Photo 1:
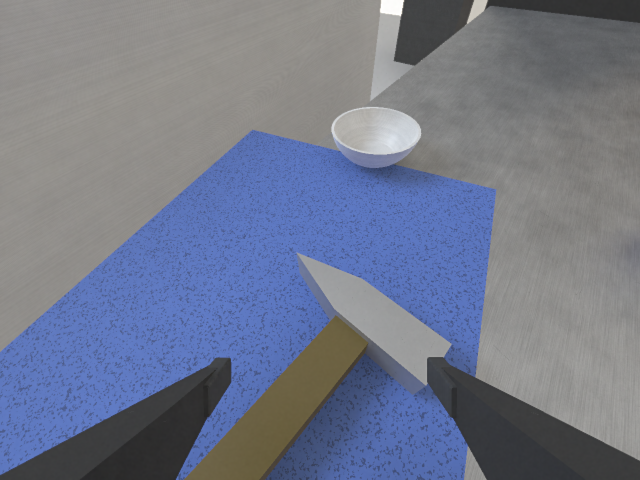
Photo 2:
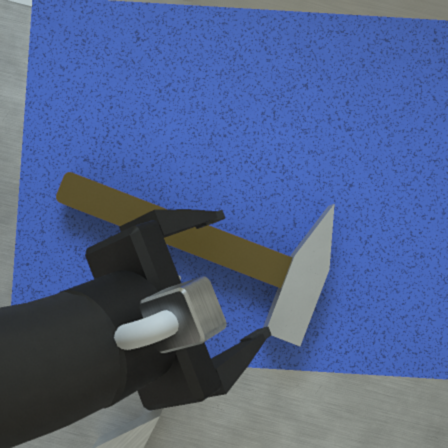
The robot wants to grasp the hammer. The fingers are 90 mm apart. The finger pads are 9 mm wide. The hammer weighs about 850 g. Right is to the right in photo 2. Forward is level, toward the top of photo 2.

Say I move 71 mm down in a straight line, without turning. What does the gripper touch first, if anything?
The hammer
